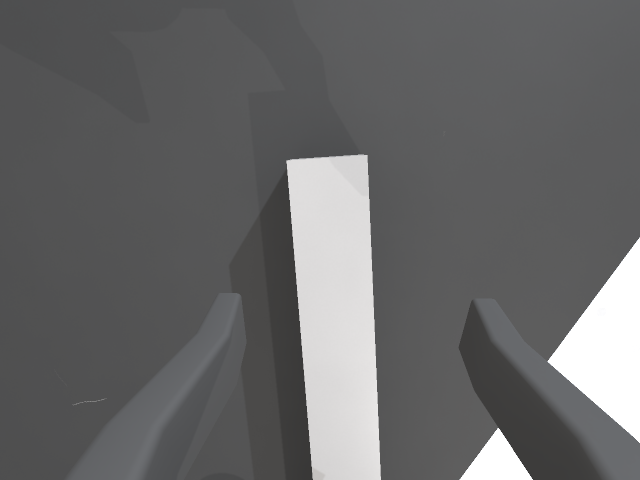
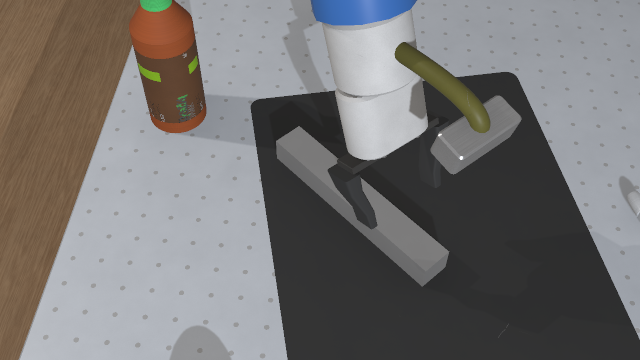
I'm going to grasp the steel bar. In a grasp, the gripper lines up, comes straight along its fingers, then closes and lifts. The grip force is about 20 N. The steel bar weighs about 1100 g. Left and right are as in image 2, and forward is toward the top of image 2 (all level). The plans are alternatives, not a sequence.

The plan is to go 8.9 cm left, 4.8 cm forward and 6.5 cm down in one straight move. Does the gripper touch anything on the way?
Yes

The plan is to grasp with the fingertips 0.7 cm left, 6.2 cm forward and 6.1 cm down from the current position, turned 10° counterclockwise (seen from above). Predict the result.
A finger hits the steel bar on the way in.

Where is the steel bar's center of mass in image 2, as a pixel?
(357, 201)

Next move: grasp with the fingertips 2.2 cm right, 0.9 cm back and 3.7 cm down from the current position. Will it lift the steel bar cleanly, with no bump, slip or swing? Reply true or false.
false

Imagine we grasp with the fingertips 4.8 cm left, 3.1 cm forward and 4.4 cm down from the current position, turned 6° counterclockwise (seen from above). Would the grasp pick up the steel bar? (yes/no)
no

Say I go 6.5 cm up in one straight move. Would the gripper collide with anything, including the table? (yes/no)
no

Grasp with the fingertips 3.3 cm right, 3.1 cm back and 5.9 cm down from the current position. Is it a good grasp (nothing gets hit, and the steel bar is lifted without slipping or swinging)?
No

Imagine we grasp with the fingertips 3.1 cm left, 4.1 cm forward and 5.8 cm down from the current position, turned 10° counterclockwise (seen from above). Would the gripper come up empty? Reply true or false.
false

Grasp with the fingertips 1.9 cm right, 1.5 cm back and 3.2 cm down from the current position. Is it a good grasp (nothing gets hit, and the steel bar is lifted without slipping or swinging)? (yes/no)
no

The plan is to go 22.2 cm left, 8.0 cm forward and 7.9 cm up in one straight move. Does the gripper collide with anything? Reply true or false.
false
